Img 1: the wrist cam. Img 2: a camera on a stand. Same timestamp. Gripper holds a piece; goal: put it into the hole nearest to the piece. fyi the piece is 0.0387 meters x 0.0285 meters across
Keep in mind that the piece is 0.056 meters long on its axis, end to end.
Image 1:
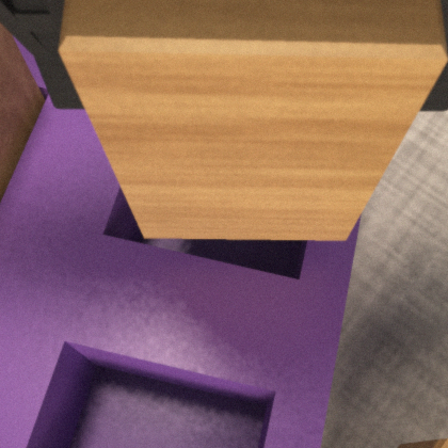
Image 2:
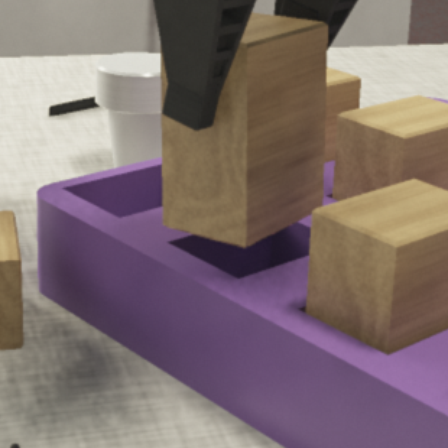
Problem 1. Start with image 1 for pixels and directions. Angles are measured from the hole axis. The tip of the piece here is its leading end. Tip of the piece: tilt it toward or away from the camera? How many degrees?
Toward, 3°

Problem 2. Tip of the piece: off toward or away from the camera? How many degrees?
Away, 3°

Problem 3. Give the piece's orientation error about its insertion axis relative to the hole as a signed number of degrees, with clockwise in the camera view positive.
-13°

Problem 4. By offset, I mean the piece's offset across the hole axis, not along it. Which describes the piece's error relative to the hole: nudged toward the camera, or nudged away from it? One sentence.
It's nudged toward the camera.

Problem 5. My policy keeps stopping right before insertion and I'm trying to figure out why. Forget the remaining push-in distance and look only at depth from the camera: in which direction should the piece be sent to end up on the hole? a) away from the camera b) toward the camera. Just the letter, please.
a

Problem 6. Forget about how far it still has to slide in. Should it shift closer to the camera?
No

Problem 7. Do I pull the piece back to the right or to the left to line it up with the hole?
left

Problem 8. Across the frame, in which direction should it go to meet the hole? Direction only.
left
